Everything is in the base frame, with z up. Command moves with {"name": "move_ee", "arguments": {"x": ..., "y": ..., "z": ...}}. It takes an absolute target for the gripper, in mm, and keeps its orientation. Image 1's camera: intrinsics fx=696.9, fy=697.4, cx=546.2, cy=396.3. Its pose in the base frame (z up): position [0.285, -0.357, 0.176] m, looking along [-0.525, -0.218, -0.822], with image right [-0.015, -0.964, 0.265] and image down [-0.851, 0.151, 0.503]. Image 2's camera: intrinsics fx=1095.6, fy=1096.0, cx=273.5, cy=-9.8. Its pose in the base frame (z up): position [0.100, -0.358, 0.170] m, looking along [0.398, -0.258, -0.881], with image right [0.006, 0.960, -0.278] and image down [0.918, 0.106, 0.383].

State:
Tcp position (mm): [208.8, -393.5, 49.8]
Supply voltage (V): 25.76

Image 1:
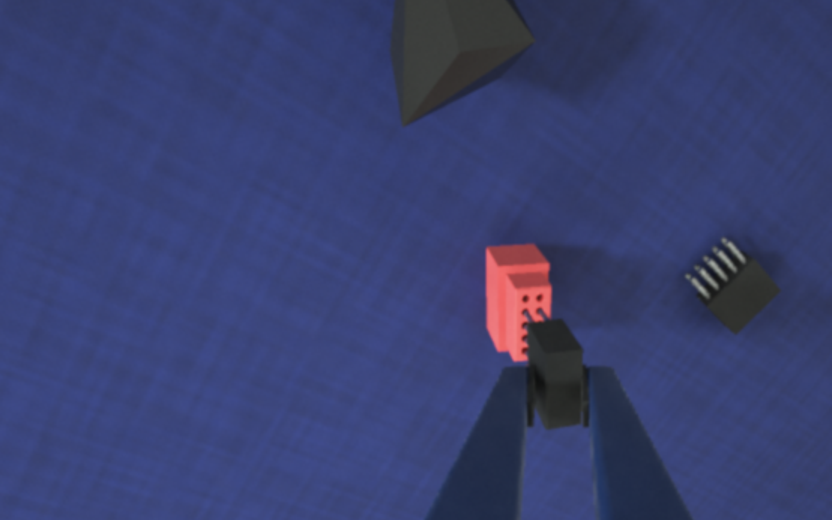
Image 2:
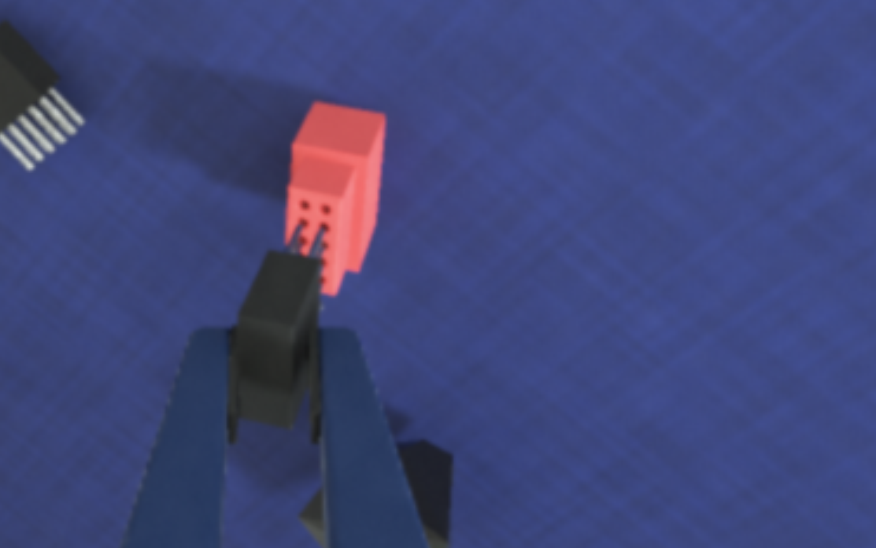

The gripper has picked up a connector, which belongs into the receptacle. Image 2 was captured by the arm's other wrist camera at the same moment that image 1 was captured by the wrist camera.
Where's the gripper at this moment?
[208.8, -393.5, 49.8]
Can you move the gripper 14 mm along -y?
{"name": "move_ee", "arguments": {"x": 208.8, "y": -407.5, "z": 49.8}}
